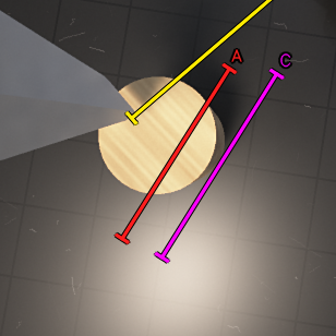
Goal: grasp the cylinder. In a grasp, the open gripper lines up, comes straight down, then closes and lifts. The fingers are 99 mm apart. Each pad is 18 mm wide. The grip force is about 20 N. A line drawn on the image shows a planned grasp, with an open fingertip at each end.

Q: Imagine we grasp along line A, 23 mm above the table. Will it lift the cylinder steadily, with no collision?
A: Yes.
